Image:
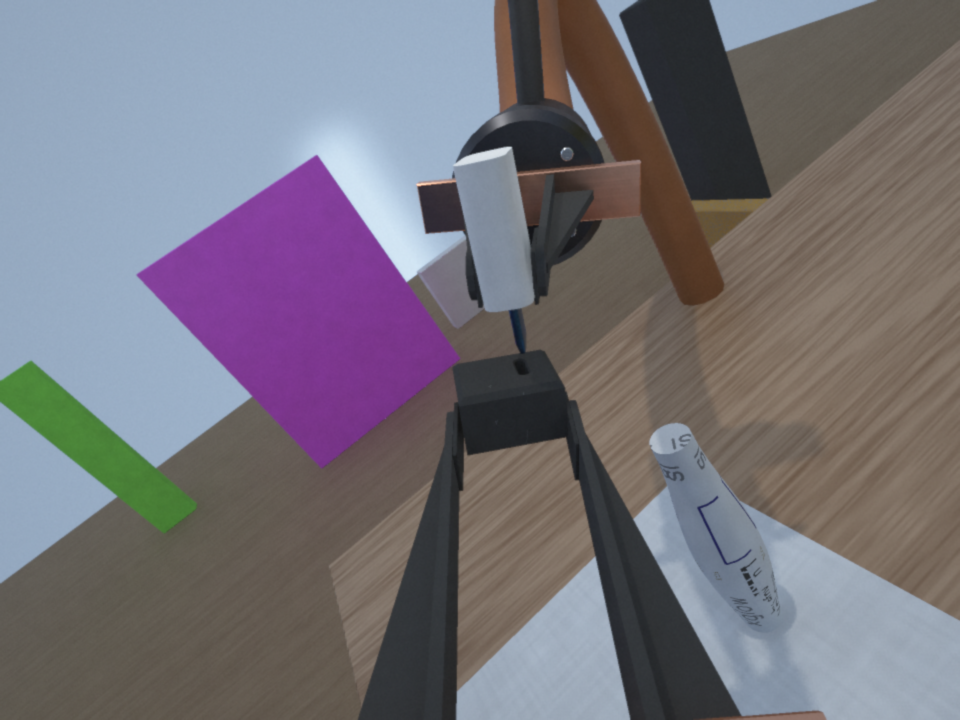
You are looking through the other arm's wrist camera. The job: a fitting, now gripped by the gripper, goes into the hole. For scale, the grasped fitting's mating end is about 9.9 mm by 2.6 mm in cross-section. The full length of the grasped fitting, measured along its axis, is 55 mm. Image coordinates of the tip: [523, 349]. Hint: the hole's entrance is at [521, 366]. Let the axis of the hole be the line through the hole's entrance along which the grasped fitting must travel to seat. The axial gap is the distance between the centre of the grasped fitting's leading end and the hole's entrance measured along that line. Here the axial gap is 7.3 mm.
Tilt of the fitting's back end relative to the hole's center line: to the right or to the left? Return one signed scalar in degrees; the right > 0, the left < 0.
-5.0
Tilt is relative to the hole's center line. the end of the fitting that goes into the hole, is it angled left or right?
right
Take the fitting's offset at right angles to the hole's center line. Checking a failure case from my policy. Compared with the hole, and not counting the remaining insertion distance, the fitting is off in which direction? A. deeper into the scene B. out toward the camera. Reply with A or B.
B
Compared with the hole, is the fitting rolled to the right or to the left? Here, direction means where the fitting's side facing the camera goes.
left
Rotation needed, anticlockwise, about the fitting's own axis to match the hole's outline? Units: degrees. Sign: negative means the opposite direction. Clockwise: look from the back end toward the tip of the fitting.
+15.4
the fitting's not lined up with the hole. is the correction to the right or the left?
to the left
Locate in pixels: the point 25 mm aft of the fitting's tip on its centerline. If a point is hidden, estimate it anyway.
[506, 268]
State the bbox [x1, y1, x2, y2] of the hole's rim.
[514, 359, 528, 374]
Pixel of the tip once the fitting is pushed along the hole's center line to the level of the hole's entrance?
[525, 371]
